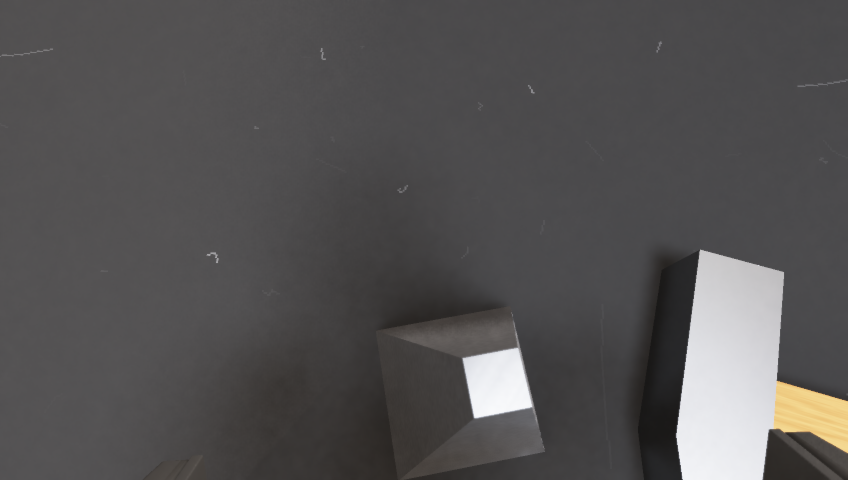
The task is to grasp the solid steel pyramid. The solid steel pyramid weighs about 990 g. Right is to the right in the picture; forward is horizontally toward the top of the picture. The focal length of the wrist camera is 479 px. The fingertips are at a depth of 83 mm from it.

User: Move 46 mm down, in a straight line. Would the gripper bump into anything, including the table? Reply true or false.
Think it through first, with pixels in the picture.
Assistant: Path of the gripper's tip: (487, 467) to (466, 442)
Height above the table: 98 mm to 52 mm
Nothing is in the way.
Answer: false

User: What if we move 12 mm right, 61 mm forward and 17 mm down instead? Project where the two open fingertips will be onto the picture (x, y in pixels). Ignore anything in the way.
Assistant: (319, 196) and (711, 180)

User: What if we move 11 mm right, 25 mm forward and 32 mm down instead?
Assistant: (320, 347) and (701, 330)

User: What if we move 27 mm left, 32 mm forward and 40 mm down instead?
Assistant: (189, 326) and (542, 311)

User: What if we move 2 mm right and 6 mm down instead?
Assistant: (232, 474) and (750, 451)
